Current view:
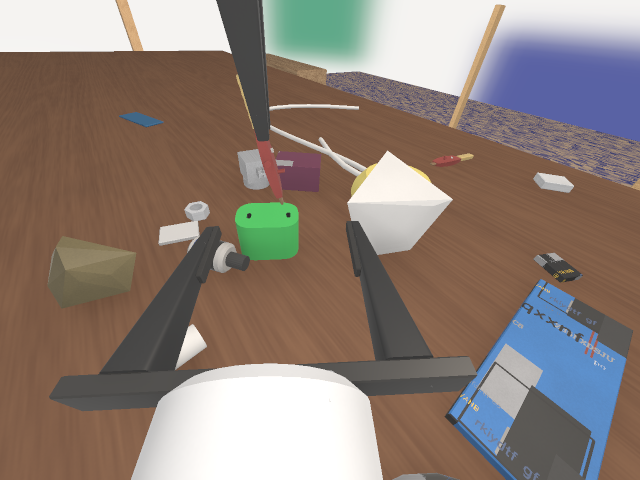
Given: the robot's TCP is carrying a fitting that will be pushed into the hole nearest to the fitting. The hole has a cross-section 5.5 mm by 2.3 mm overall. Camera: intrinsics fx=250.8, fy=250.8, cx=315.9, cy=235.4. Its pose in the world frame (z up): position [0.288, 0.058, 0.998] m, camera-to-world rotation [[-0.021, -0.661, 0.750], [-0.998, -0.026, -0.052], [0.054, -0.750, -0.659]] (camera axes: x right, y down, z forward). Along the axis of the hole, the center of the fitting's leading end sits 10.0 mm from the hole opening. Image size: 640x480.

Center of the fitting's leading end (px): x=282, y=203
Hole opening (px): x=288, y=214
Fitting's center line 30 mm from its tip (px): x=268, y=159
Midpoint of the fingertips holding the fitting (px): x=264, y=133
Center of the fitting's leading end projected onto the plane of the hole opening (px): x=282, y=215
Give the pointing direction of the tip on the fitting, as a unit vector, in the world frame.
[-0.06, -0.24, -0.97]
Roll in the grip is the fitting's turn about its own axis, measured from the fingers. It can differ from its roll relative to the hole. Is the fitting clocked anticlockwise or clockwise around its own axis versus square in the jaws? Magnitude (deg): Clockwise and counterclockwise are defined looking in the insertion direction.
Can't tell exactly from this view: probably between 26.0° clockwise and 26.0° anticlockwise. A closer look or another angle would help.
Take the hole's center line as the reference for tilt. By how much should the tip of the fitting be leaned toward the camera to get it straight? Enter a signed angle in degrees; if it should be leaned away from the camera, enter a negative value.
-4.9°
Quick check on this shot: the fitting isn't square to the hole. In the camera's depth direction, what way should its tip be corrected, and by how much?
Away from the camera, 4.9°
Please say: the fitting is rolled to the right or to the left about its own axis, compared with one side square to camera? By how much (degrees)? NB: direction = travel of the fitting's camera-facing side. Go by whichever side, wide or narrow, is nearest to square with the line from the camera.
Can't tell exactly from this view: somewhere between 35.0° left and 17.0° right. A closer look or another angle would help.
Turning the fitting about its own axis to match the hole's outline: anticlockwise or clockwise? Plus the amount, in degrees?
Can't tell exactly from this view: somewhere between 11.0° clockwise and 41.0° anticlockwise. I'd look again from closer, or from another side.
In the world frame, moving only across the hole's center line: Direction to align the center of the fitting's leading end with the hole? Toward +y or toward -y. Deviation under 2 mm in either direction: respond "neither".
-y
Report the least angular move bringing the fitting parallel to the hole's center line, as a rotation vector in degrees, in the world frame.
[14, -4, 0]
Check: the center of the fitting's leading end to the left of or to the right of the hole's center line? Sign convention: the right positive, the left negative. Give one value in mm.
-3.8
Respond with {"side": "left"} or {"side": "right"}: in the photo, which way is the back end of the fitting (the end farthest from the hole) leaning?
{"side": "left"}
